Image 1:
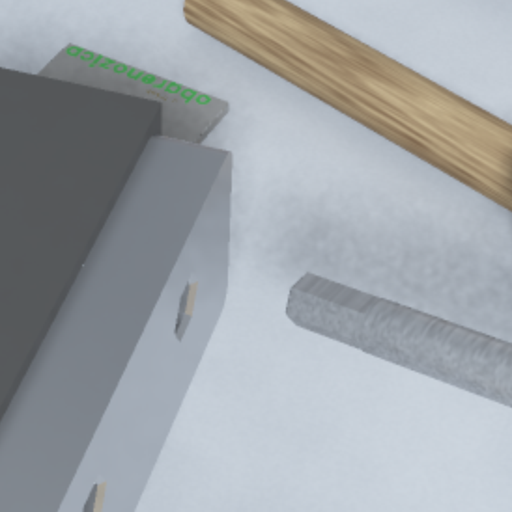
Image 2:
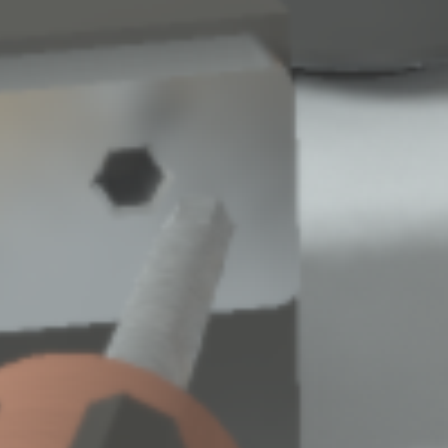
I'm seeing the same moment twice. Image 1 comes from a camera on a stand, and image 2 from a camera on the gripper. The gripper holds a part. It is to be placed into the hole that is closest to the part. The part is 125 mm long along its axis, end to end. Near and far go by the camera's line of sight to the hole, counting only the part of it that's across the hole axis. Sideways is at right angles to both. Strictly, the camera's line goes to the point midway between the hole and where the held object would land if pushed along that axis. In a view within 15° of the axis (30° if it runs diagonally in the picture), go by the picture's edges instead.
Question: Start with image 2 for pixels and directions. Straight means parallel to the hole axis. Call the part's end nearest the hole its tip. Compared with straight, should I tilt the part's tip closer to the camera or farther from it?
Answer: Closer to the camera.
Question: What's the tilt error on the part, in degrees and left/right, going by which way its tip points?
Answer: 13.5° right
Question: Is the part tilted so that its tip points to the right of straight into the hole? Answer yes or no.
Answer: yes
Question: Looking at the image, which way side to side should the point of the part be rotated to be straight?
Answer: Left
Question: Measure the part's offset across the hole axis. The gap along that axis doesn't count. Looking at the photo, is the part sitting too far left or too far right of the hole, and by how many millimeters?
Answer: Too far right, 4.6 mm
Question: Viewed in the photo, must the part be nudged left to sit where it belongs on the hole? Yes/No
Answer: Yes
